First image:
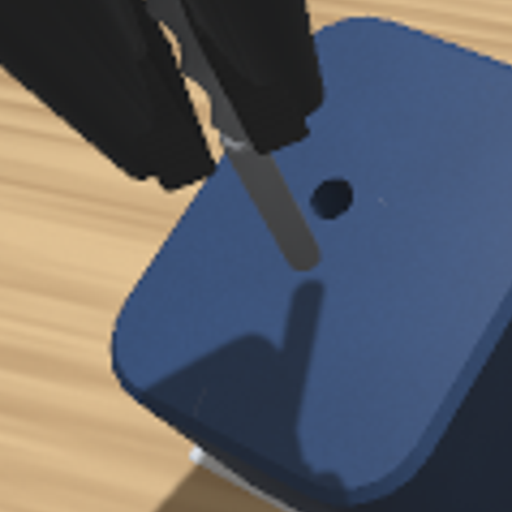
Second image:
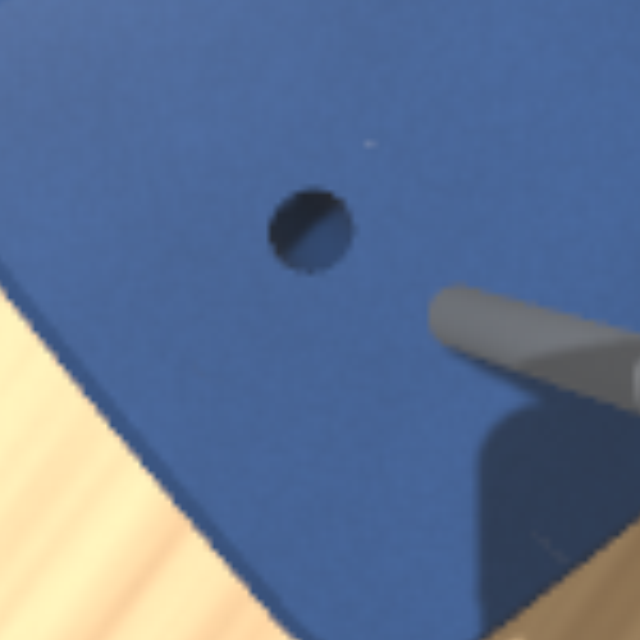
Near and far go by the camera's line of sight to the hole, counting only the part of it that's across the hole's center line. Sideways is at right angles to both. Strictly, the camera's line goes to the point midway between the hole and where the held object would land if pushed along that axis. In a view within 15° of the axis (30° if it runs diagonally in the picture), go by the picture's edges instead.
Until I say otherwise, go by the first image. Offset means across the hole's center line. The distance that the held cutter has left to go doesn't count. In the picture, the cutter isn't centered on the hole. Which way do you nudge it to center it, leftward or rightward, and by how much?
Rightward, 6.7 mm
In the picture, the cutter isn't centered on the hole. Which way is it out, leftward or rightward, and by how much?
Leftward, 6.7 mm
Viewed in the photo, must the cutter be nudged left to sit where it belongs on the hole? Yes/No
No
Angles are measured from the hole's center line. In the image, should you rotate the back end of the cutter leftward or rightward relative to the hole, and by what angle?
Leftward, 6.7°
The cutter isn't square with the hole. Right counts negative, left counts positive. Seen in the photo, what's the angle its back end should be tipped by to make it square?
6.7°
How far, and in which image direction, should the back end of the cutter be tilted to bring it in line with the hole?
6.7° to the left
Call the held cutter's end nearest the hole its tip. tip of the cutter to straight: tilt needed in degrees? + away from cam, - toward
-8.4°
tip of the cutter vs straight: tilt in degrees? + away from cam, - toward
+8.4°
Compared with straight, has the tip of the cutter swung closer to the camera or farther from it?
farther
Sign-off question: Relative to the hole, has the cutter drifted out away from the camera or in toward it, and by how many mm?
In toward the camera, 6.7 mm
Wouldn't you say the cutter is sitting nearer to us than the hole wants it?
Yes
